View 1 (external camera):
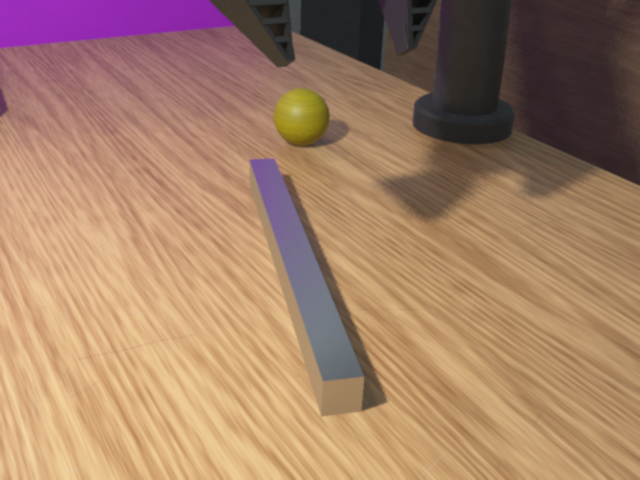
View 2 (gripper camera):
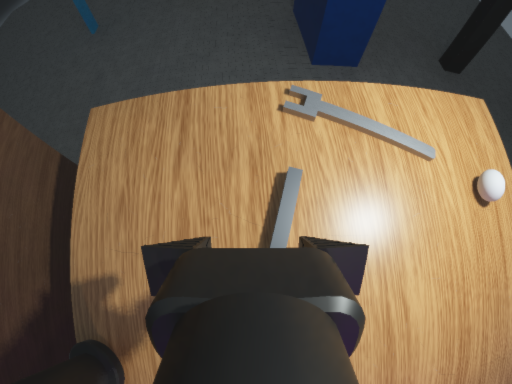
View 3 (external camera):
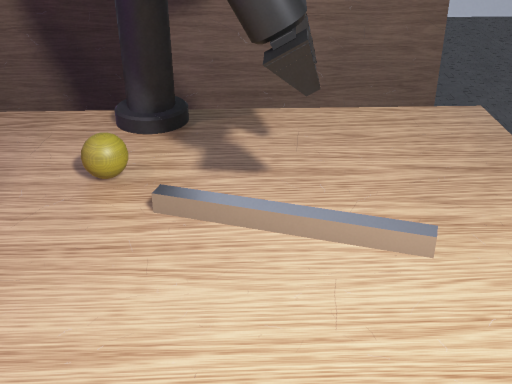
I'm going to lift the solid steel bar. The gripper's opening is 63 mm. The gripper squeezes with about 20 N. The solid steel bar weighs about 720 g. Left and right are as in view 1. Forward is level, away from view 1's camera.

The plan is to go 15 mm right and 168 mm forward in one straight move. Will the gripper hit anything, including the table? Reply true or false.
false
